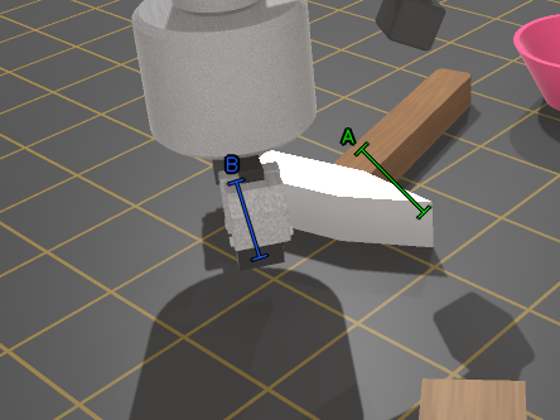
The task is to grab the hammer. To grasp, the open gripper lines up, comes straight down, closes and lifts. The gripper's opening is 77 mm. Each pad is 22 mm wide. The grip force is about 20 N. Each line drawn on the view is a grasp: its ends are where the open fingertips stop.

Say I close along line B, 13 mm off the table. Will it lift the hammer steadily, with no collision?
No
